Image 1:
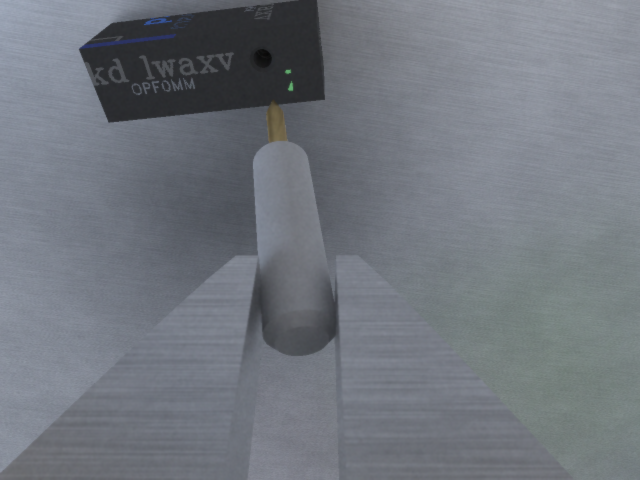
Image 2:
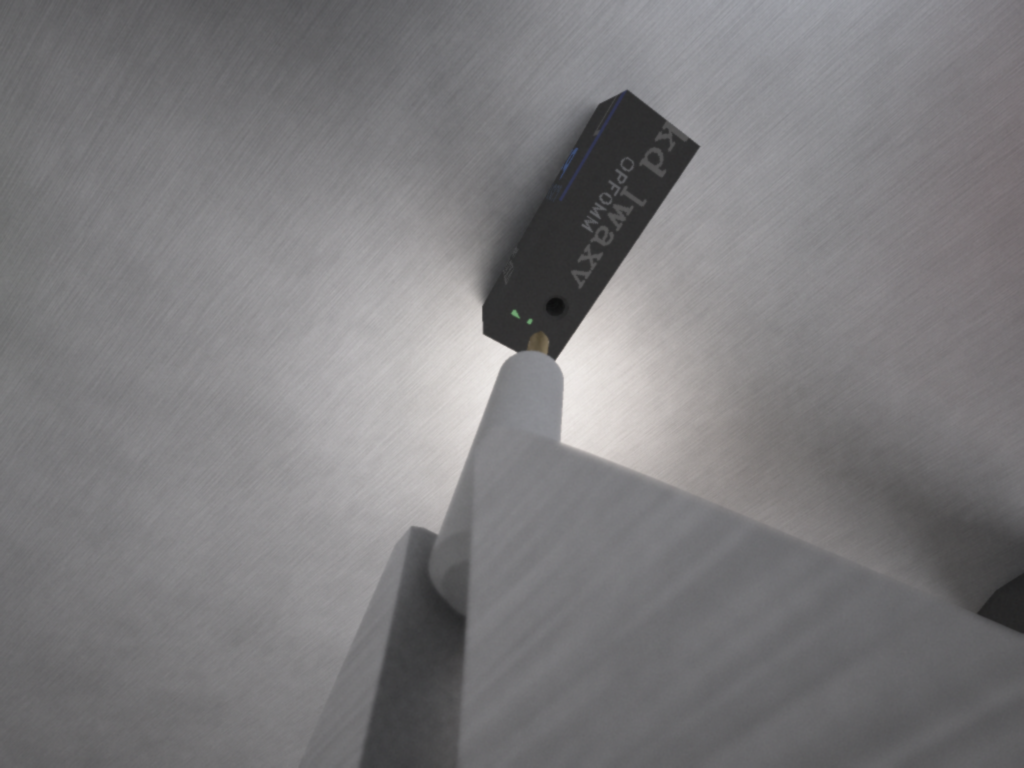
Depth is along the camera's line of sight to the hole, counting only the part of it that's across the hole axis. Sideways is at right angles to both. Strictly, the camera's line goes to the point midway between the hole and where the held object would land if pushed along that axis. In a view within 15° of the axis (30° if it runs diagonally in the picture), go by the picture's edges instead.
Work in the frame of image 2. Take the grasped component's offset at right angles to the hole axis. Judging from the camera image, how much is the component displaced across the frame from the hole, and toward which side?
6.5 mm toward the left
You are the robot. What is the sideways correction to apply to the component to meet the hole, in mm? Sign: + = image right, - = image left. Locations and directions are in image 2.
+6.5 mm
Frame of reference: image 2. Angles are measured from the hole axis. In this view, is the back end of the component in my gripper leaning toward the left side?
Yes
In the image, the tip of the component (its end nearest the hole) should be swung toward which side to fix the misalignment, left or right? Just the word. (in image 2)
left
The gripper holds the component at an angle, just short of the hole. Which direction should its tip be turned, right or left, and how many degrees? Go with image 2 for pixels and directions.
Left, 10 degrees
